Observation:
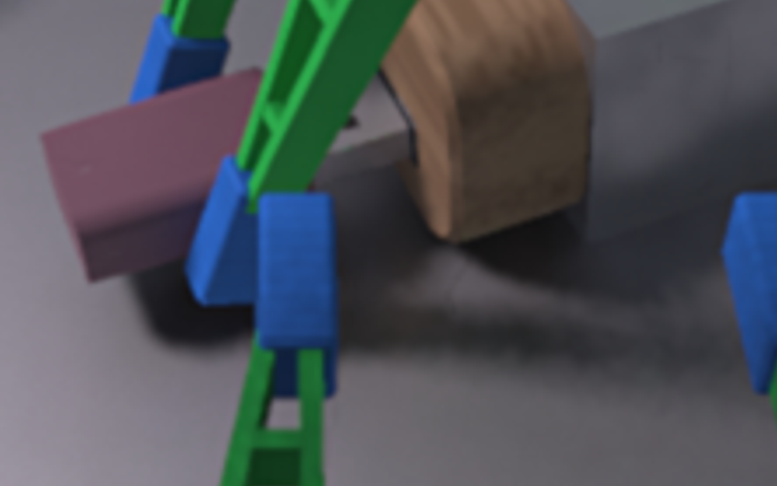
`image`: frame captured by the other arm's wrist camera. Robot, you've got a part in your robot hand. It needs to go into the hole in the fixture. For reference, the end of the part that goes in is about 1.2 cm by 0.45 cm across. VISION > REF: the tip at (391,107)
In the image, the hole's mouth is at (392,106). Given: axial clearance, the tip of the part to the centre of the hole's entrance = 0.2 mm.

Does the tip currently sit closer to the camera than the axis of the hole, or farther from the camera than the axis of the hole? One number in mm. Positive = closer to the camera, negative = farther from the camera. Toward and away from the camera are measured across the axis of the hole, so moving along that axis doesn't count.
0
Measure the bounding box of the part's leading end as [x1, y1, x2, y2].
[370, 57, 413, 157]
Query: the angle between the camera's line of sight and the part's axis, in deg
76°
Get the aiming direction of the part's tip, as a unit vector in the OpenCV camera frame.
[0.94, -0.30, 0.17]
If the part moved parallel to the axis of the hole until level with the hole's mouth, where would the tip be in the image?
(392,106)
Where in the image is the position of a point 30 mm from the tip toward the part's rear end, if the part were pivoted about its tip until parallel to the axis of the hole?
(126,190)
